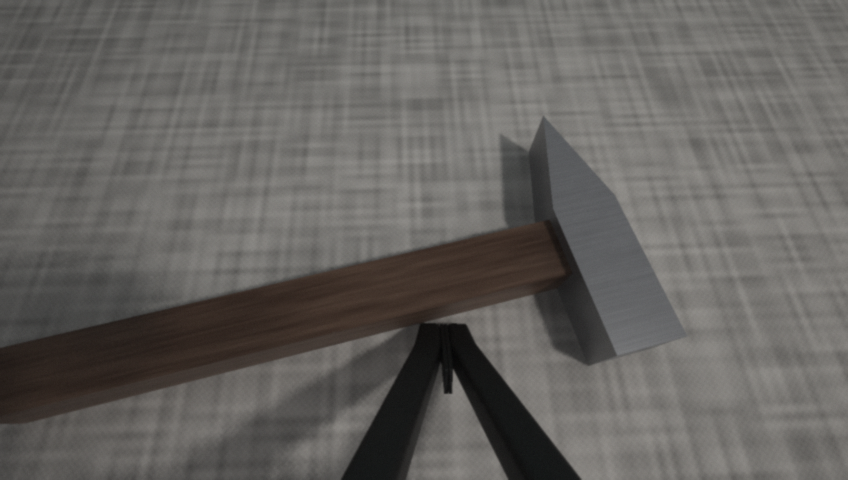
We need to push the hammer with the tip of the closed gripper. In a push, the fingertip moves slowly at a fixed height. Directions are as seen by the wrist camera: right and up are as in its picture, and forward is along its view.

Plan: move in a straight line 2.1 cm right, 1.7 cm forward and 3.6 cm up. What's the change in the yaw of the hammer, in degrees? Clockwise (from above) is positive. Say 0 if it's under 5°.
30

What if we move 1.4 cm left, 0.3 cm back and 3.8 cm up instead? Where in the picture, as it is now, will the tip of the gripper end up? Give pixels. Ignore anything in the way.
(411, 243)

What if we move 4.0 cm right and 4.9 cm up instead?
(538, 218)
